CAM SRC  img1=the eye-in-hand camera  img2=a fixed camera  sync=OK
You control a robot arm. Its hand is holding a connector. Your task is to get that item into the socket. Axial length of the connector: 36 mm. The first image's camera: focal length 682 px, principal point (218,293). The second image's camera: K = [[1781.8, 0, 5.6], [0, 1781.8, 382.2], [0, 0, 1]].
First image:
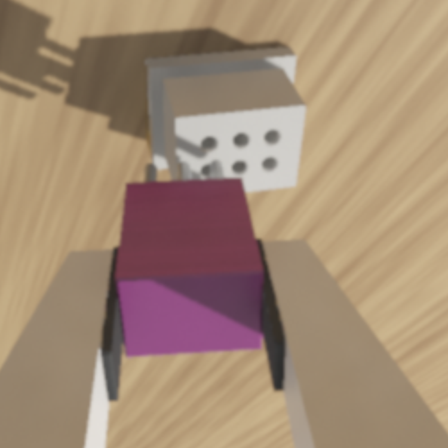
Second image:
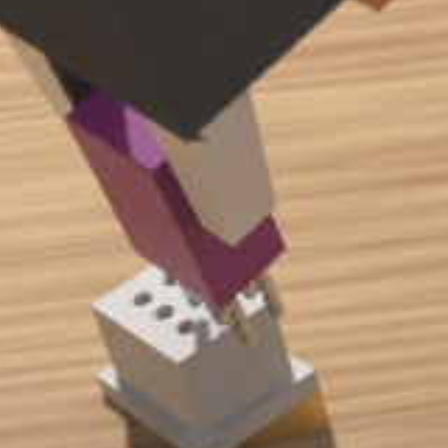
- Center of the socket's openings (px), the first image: (239,154)
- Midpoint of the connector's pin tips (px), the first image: (184,182)
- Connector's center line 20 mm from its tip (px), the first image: (187,245)
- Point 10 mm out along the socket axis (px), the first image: (256,191)
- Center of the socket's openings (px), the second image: (179,302)
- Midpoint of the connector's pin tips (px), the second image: (236,306)
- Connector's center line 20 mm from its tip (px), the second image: (187,204)
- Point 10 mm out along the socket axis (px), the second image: (159,240)
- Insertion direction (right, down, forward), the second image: [0.31, 0.76, 0.58]
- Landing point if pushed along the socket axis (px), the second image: (239,316)
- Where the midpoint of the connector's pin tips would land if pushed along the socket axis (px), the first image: (182,175)
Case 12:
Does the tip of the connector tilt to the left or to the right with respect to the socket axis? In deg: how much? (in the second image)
6° right
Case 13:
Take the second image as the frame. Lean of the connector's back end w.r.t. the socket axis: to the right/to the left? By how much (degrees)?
6° left
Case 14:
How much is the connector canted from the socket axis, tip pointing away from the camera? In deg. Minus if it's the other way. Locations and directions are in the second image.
13
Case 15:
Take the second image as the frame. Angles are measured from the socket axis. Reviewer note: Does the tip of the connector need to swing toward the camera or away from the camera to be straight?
The tip needs to swing 13° toward the camera.
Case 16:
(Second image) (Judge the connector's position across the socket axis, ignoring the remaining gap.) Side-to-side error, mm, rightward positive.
7 mm
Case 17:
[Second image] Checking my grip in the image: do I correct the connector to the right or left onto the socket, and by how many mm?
Left, 7 mm
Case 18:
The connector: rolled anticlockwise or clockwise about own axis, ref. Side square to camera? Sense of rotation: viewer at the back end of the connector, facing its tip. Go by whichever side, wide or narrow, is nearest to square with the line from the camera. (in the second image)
Anticlockwise
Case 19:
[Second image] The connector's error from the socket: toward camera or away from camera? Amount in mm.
Toward camera, 7 mm.
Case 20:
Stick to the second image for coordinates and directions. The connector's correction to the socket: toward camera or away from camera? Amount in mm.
Away from camera, 7 mm.
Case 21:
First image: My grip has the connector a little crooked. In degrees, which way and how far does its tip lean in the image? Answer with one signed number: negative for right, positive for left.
-5°
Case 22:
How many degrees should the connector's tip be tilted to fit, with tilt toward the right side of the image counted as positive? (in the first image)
-5°
